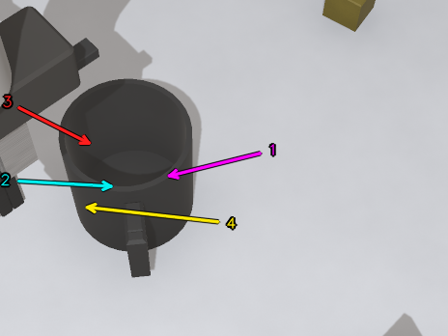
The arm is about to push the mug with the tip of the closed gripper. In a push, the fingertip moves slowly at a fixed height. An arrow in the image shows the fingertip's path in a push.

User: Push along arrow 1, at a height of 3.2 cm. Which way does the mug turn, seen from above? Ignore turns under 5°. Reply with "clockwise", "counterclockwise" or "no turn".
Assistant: no turn
